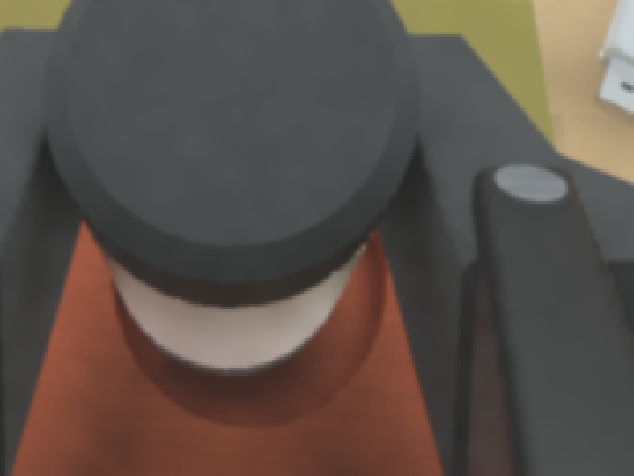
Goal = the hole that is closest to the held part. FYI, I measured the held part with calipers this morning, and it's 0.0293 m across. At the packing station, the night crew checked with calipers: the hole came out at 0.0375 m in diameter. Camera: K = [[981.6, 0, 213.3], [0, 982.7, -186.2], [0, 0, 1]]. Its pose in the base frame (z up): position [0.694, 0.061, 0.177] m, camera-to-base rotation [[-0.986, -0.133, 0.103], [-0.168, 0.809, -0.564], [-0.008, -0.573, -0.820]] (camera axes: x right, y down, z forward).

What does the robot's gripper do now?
It's lined up and straight, so slide it straight in.
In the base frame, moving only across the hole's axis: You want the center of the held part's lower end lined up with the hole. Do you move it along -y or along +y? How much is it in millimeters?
0 mm
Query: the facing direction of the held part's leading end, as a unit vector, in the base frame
[0.00, 0.00, -1.00]
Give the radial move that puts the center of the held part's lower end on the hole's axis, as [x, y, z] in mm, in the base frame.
[-2.8, 0.5, 0.0]
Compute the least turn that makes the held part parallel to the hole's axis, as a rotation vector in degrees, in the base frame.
[0, 0, 0]
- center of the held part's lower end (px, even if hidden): (229,247)
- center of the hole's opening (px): (248,266)
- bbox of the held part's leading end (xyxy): [132, 149, 326, 357]
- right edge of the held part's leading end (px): (326,247)
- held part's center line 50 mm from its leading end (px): (230,127)
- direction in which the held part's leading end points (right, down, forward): [0.01, 0.57, 0.82]
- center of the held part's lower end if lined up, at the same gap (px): (250,255)
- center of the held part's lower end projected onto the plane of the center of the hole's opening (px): (229,258)
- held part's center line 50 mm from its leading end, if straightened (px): (232,127)
